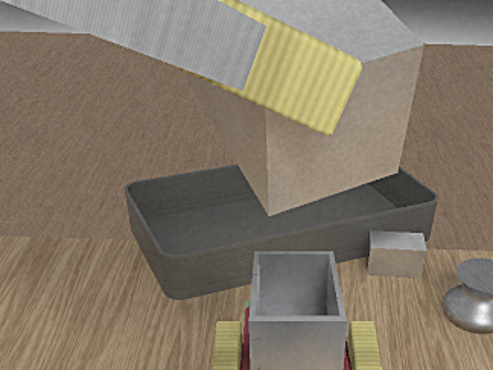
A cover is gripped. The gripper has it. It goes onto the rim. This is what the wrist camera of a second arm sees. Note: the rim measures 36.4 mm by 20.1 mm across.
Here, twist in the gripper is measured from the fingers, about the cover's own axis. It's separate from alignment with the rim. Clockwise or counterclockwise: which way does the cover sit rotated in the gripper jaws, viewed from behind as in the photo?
Counterclockwise
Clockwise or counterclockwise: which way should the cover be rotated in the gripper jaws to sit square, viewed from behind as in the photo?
Clockwise
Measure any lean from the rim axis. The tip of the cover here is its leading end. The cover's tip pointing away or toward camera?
away
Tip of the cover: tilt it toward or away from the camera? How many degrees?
Toward, 26°
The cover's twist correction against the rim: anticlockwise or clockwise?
The twist correction is clockwise.
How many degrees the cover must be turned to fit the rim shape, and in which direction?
24° clockwise
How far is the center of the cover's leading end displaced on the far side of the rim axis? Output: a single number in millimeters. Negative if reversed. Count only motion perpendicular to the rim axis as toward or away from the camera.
-0.2
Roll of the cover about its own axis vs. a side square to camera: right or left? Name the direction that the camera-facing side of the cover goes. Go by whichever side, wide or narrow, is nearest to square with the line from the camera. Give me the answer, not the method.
Right
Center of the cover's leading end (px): (285, 125)
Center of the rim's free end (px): (295, 282)
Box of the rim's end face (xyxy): [248, 251, 346, 321]
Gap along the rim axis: 34.4 mm
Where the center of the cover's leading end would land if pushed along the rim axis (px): (284, 282)
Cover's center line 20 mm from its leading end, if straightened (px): (286, 8)
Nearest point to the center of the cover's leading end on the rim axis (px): (298, 125)
